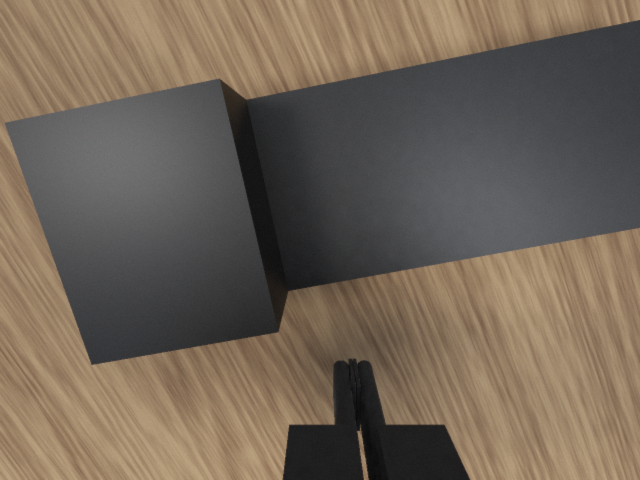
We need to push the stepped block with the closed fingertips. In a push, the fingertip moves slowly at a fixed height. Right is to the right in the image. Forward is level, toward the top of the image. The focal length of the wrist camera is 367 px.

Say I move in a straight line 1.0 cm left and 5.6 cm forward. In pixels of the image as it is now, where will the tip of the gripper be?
(321, 208)

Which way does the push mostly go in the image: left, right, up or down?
up

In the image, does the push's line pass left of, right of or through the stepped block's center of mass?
Through it

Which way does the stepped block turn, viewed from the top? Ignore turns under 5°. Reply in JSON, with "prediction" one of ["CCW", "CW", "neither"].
{"prediction": "neither"}
